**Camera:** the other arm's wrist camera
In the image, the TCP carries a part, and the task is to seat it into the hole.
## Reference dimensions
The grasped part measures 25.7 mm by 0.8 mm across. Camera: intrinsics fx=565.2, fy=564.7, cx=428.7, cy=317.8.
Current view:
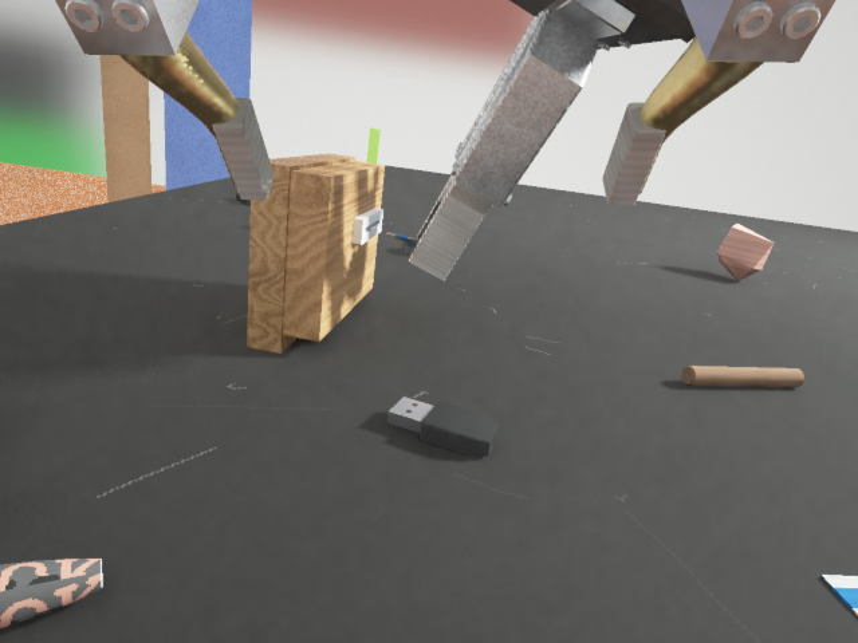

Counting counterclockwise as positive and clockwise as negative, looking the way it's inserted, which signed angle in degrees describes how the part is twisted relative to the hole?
-20°
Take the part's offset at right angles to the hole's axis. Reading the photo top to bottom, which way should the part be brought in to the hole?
Toward the top
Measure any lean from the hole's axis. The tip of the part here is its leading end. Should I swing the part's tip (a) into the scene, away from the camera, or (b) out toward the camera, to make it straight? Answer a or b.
b
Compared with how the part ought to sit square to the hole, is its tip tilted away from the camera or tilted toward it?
Away from the camera
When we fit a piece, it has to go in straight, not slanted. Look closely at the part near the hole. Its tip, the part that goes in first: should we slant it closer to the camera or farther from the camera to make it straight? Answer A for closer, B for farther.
A
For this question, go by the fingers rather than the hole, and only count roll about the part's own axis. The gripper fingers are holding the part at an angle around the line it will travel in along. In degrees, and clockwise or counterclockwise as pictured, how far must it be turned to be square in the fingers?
26 degrees, counterclockwise
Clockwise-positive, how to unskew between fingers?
-26°
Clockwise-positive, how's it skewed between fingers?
+26°
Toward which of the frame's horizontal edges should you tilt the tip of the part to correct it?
Toward the bottom edge
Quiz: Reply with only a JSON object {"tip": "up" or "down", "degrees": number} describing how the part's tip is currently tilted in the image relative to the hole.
{"tip": "up", "degrees": 3}
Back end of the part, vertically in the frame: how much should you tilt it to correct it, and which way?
3°, up
